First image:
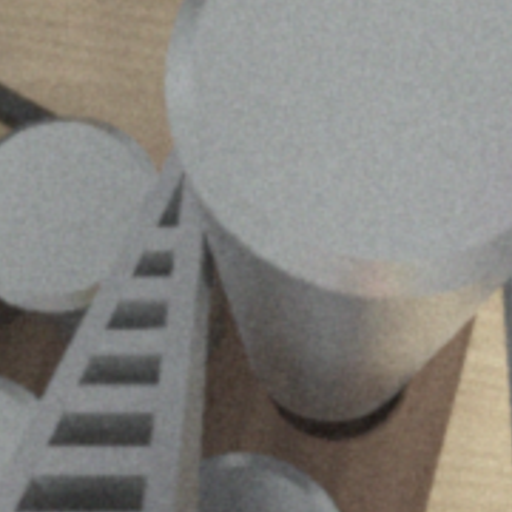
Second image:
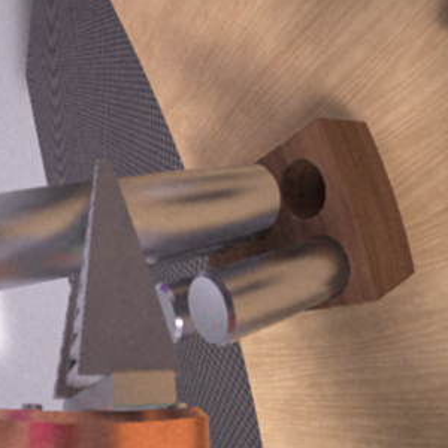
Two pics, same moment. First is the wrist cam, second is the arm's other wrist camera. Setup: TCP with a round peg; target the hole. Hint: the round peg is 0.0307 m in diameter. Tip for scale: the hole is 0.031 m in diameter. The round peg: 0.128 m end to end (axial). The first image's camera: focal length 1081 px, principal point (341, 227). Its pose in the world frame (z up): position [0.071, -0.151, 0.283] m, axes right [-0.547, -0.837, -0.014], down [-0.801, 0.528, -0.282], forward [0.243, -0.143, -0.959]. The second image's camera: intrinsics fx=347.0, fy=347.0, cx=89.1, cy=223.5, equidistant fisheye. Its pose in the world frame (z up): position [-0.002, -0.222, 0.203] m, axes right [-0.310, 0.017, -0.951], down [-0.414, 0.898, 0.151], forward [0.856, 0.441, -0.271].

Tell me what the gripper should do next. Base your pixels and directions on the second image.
Tilt the round peg's rear end 4° to the far side, pivoting on its leading end. Then slide it straight in.
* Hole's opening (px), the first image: (334, 365)
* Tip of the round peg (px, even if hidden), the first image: (331, 336)
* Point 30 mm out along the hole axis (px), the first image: (331, 339)
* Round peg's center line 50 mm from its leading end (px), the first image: (342, 284)
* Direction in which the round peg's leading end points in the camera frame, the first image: [-0.04, 0.24, 0.97]
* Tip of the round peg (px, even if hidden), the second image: (257, 196)
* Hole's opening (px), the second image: (301, 189)
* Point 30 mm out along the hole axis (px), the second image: (262, 195)
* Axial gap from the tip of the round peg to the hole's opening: 34 mm
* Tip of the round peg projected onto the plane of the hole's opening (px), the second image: (301, 189)
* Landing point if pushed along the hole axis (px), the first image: (334, 366)
